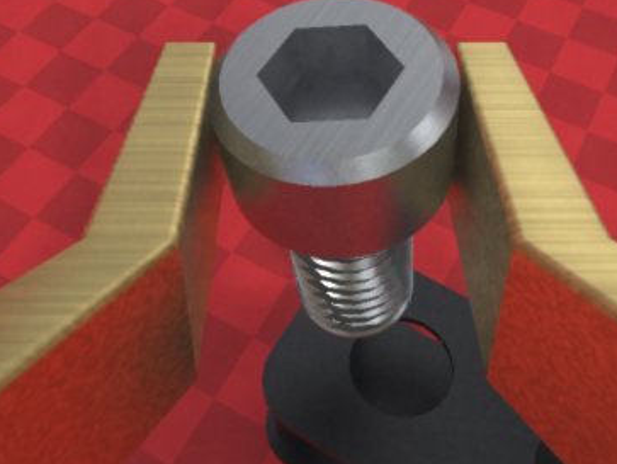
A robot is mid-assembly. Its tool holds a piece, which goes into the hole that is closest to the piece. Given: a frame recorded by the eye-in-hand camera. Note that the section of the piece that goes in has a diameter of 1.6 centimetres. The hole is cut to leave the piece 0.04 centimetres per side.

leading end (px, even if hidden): (355, 287)
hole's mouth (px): (401, 365)
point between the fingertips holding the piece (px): (334, 110)
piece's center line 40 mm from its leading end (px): (332, 96)
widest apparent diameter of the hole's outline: 107 px
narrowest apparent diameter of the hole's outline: 98 px
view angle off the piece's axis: 28°
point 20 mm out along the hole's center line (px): (416, 309)
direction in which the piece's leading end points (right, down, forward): [0.10, 0.63, 0.77]
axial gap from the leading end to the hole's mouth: 22.3 mm
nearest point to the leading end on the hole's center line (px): (418, 301)
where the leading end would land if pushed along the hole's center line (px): (346, 352)
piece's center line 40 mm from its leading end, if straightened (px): (379, 99)
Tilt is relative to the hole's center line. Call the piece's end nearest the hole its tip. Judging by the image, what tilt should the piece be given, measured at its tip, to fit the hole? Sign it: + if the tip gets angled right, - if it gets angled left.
-7°
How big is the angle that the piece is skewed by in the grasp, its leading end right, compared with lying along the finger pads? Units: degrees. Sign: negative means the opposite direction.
6
